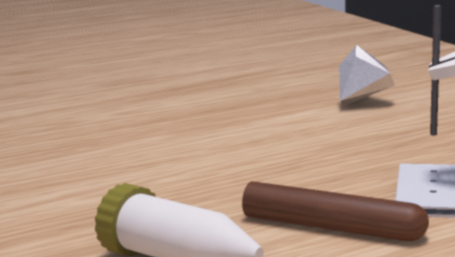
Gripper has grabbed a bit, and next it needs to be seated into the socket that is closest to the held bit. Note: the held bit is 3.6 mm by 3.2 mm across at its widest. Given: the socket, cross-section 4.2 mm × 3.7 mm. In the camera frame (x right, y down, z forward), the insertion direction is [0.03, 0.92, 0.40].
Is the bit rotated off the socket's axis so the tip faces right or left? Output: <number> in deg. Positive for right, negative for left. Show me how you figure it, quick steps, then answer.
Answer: Tip at (433, 135)
50 mm back along its center line: (436, 33)
If it were straight, that would be at (436, 33)
The difference has a component of 0.0 px right
At about 2.16 px/mm, that's 0.0 / 2.16 = 0.0 mm
Its tail end leans asin(0.0 / 50) = 0° that way
So: 0
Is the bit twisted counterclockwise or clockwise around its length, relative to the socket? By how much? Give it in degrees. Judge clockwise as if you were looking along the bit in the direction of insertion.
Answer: Unclear from this view: probably between 14° clockwise and 48° counterclockwise. I'd look again from closer, or from another side.
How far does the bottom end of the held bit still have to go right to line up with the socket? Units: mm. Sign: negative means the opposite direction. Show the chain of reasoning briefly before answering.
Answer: Tip at (433, 135), socket at (433, 180)
Gap along the axis ≈ 24.3 mm
Pushed straight in, it lands at (432, 180)
Its miss has a component of 1.2 px left
Scale that way ≈ 2.01 px/mm
Offset = 1.2 / 2.01 = 0.6 mm
So: 0.6
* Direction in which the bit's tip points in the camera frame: [0.03, 0.92, 0.40]
